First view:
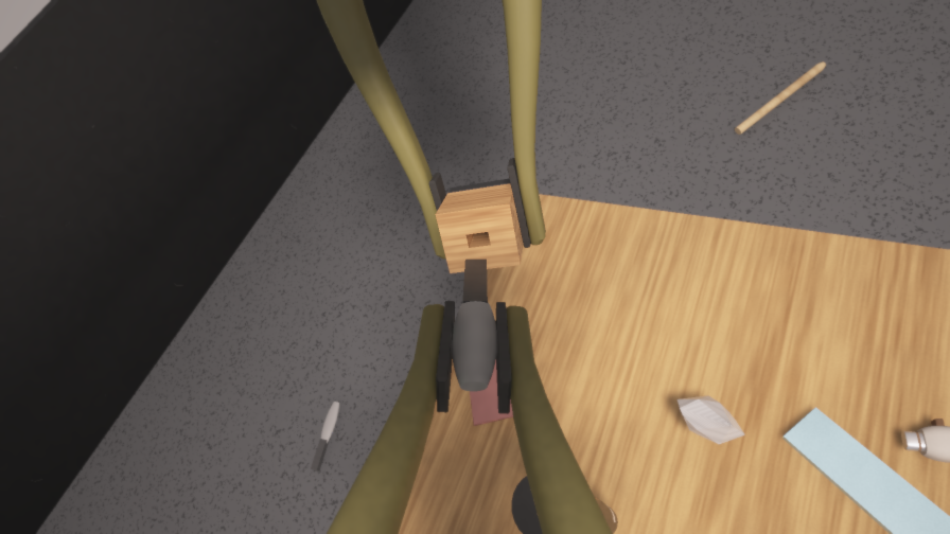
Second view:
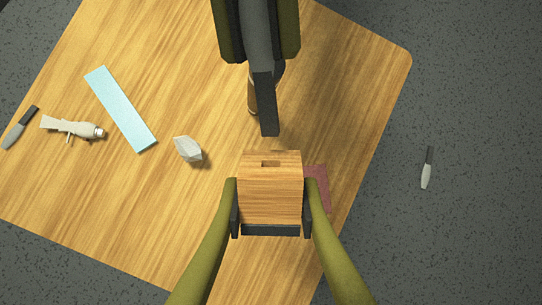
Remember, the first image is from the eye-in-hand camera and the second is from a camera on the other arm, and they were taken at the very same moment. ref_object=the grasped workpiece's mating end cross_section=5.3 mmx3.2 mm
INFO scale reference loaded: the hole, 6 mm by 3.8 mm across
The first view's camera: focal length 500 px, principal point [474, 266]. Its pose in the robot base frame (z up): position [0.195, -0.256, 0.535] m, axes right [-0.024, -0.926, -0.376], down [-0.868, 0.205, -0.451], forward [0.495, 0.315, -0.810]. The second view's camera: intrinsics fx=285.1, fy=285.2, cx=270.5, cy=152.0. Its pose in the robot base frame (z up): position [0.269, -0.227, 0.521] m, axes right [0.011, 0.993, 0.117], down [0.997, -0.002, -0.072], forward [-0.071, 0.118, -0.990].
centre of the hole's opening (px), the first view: [478, 239]
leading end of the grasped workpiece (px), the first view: [476, 264]
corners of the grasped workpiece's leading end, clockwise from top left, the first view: [465, 259], [486, 258], [486, 269], [465, 270]
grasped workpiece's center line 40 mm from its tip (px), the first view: [474, 369]
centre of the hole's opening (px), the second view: [270, 163]
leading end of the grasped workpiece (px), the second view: [271, 134]
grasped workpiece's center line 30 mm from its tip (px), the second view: [257, 30]
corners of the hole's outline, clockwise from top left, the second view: [261, 160], [280, 160], [280, 167], [261, 166]
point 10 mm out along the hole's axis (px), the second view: [270, 135]
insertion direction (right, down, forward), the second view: [0.00, 0.86, 0.51]
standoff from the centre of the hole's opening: 0.88 cm
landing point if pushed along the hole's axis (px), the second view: [271, 158]
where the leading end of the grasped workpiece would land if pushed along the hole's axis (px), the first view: [480, 249]
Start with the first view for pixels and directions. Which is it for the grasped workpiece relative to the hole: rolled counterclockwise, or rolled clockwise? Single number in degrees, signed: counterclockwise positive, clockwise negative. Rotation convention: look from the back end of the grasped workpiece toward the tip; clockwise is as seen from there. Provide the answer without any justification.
-10
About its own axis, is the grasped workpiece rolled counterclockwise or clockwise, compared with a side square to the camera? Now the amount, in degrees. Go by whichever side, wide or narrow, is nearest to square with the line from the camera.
counterclockwise, 3 degrees
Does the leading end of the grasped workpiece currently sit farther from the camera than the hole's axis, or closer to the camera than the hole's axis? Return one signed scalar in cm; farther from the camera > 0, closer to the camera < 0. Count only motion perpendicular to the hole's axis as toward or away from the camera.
+0.25
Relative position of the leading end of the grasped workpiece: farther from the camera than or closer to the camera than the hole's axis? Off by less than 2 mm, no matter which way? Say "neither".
farther
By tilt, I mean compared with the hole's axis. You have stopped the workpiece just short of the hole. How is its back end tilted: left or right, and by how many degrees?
Right, 7°
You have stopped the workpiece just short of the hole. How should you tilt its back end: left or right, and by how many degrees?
Left, 7°
